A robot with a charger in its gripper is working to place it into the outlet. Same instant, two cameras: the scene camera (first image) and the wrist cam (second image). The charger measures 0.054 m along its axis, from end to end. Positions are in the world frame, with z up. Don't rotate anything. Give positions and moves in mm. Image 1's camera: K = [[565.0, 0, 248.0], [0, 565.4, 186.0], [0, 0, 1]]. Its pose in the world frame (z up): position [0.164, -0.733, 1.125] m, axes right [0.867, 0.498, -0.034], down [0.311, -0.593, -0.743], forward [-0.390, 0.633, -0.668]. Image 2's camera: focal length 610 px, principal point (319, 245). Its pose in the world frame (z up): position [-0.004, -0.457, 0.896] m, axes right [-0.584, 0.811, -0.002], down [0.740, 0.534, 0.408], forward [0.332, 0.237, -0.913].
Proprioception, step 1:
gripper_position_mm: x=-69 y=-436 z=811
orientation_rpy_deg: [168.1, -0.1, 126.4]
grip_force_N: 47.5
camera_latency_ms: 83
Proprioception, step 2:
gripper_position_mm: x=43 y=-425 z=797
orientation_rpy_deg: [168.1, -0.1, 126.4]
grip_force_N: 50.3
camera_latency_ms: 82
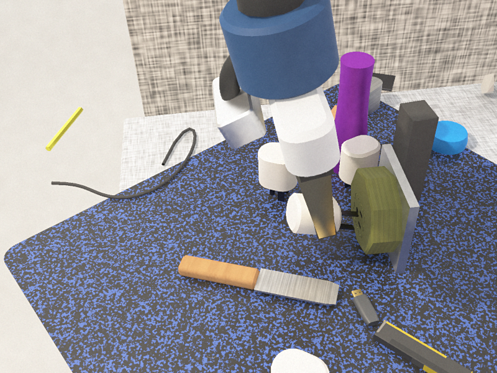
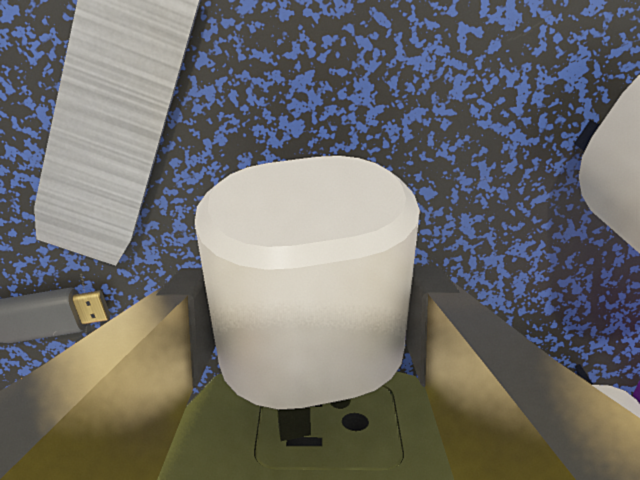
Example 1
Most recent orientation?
[168.1, -0.1, 126.4]
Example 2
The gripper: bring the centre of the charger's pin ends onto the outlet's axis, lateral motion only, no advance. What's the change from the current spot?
x=-2 y=3 z=-2
